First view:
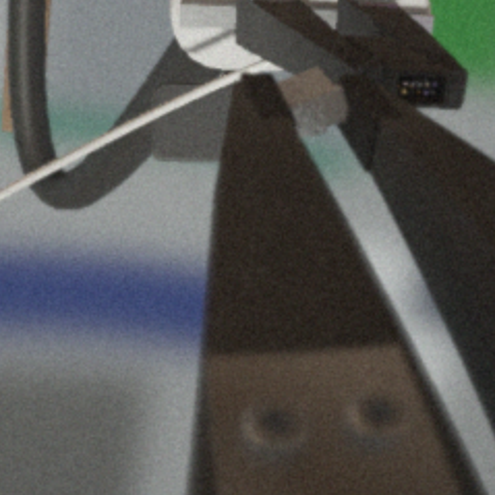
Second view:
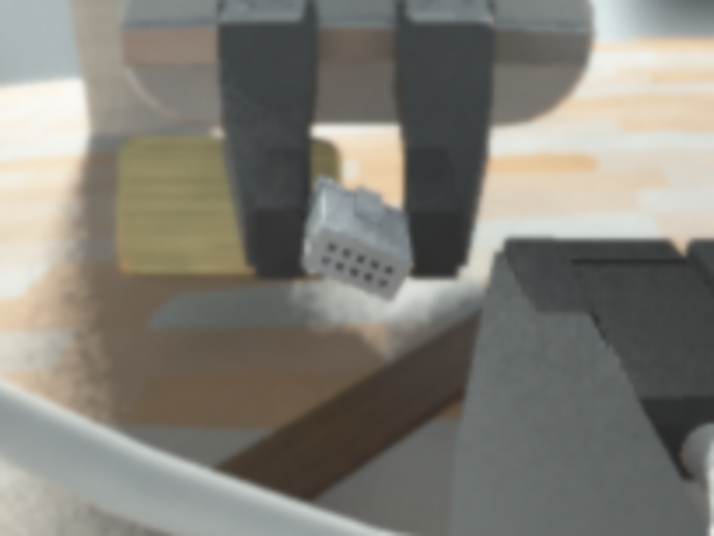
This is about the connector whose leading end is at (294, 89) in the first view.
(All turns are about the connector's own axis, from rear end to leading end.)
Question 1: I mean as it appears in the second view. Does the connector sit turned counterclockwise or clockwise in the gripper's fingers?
Clockwise
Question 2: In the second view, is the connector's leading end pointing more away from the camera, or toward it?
Toward
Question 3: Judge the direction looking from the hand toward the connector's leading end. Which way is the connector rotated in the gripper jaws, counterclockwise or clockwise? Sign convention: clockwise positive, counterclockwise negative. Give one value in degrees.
-23
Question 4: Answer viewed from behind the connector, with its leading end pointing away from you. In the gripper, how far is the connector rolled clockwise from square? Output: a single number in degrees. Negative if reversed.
-23
